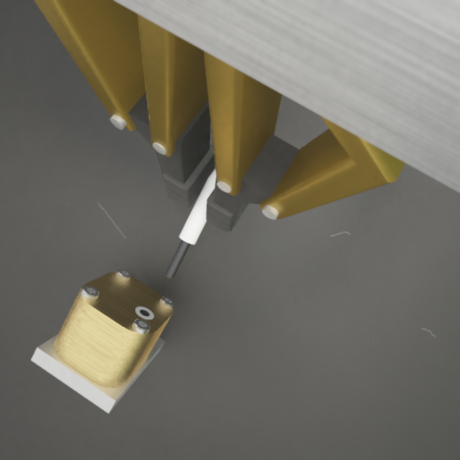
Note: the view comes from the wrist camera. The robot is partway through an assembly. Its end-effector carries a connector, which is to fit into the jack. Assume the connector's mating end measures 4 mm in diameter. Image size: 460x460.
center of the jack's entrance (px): (144, 313)
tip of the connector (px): (168, 277)
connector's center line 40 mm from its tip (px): (210, 193)
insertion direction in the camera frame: [-0.49, 0.85, 0.21]
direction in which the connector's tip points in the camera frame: [-0.45, 0.88, 0.13]

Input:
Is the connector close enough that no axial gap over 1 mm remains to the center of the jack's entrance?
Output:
no
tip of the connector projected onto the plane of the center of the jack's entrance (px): (150, 310)
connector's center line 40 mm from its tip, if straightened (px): (213, 196)

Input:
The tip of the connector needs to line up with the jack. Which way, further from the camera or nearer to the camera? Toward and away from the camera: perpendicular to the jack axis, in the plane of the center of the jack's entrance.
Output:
nearer

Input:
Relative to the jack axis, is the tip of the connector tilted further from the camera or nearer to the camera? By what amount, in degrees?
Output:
nearer, 4°

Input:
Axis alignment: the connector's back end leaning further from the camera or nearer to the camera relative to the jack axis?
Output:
further

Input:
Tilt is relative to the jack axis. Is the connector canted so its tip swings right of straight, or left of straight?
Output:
Right

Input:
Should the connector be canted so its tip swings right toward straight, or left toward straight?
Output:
Left
